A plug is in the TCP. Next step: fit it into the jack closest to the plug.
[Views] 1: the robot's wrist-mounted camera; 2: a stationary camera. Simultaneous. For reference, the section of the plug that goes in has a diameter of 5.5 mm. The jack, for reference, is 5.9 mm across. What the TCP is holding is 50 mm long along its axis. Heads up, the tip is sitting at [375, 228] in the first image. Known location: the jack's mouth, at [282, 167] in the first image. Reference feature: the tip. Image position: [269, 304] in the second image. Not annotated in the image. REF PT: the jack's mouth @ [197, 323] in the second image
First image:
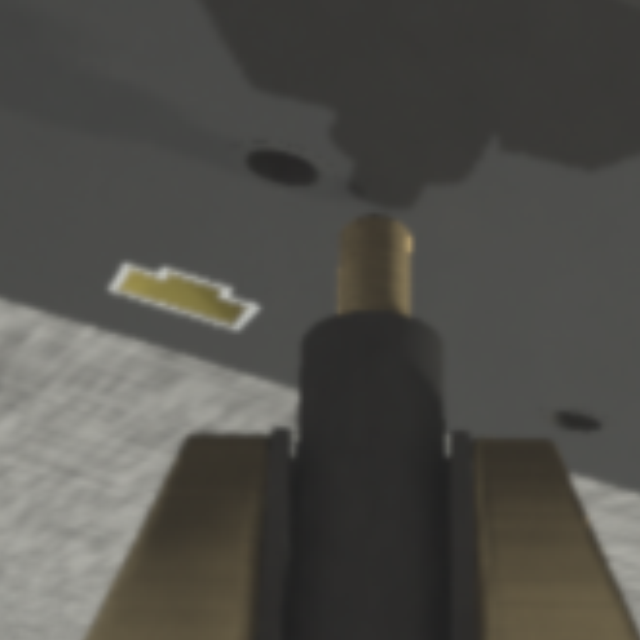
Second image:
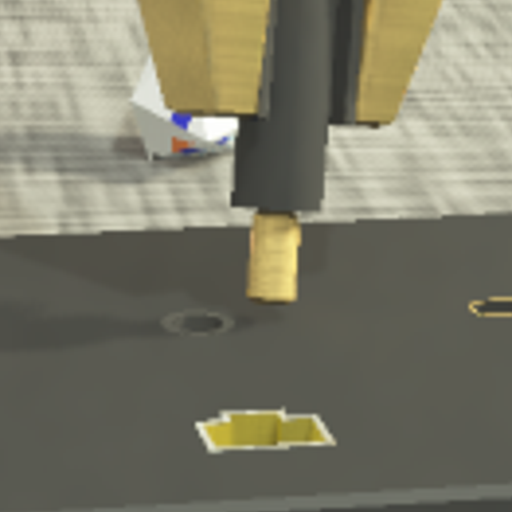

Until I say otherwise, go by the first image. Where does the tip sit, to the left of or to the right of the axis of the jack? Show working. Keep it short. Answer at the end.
Tip at [375, 228], jack at [282, 167]
Gap along the axis ≈ 2.1 mm
Pushed straight in, it lands at [380, 204]
Its miss has a component of 103.5 px to the right
Scale that way ≈ 12.88 px/mm
Offset = 103.5 / 12.88 = 8.0 mm
Final answer: Right
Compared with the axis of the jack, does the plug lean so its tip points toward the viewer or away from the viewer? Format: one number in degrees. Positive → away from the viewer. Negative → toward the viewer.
13
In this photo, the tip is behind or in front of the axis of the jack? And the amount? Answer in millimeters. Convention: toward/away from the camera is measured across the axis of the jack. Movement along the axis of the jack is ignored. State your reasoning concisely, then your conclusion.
The first image: tip at [375, 228], jack at [282, 167]
The second image: tip at [269, 304], jack at [197, 323]
Let g be the gap along the axis, d the offset away from the first image's camera, and s the offset to the right in the first image
s ≈ 8.0 mm
In the first image it looks 2.8 mm out along the axis: 0.91 g + 0.42 d - 0.02 s = 2.8
In the second image it looks 2.4 mm out along the axis: 0.94 g - 0.3 d + 0.14 s = 2.4
Solving: g = 2.1 mm, d = 2.4 mm
Final answer: 2.4 mm behind
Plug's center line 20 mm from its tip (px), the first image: [370, 457]
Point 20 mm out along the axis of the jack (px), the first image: [220, 411]
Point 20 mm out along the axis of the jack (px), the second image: [201, 157]
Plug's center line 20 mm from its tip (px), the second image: [281, 131]
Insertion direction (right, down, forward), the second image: [-0.01, 0.94, 0.35]
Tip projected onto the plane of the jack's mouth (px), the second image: [269, 321]
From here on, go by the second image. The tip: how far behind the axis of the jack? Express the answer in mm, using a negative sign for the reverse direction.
1.3
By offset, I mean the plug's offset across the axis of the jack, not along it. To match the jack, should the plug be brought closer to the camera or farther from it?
Closer
